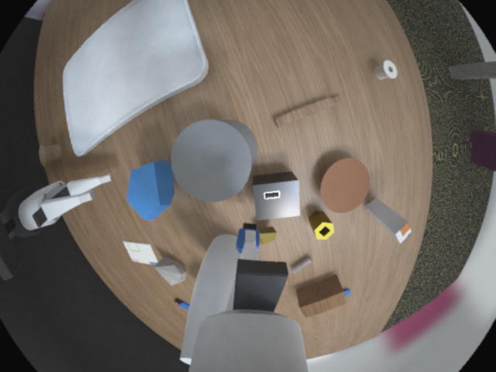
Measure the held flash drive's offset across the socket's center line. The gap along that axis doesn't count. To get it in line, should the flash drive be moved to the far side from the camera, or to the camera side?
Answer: To the camera side, 28.4 mm.

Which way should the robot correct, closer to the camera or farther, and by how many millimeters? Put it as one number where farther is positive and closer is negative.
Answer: -28.4 mm

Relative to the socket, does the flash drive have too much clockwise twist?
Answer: Yes.

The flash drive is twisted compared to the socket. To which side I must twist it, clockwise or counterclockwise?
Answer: Counterclockwise

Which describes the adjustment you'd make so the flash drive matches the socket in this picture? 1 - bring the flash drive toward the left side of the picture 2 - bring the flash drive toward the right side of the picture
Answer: 2
